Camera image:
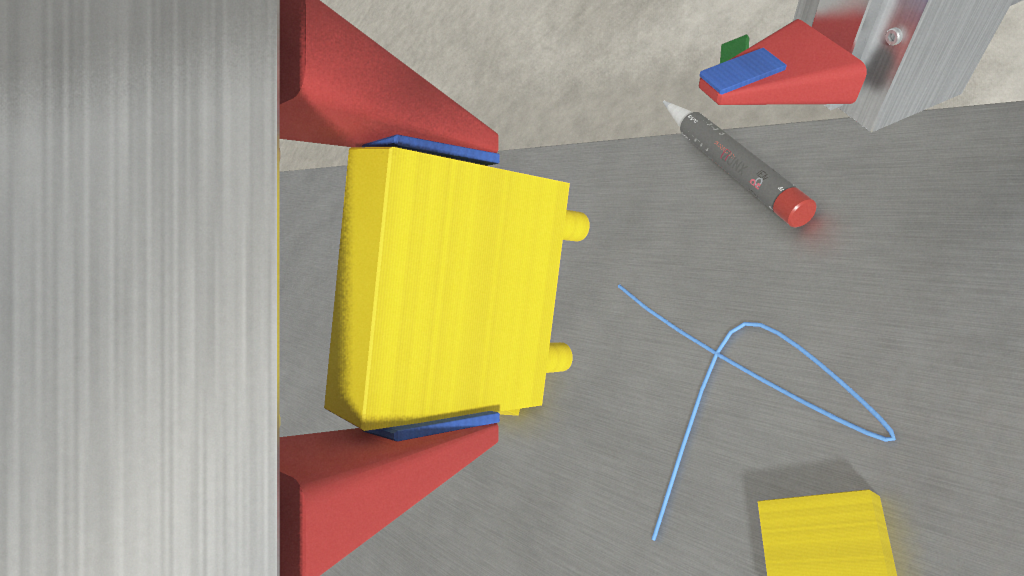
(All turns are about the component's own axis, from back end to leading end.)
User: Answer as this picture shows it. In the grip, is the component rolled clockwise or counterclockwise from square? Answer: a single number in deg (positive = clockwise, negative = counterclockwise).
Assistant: 8.3

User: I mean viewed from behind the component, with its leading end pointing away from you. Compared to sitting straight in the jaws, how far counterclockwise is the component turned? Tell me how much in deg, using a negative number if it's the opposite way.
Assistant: -8.3

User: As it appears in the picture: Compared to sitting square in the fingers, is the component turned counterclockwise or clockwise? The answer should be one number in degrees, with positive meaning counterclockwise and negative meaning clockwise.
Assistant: -8.3

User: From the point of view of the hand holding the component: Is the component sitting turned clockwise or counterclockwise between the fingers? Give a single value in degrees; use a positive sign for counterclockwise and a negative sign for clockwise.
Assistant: -8.3
